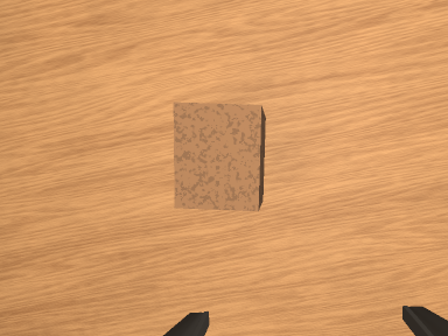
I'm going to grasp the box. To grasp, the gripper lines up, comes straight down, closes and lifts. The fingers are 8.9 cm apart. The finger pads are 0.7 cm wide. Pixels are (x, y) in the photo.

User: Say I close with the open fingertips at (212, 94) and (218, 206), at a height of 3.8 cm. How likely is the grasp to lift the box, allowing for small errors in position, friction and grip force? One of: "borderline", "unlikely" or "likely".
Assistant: borderline
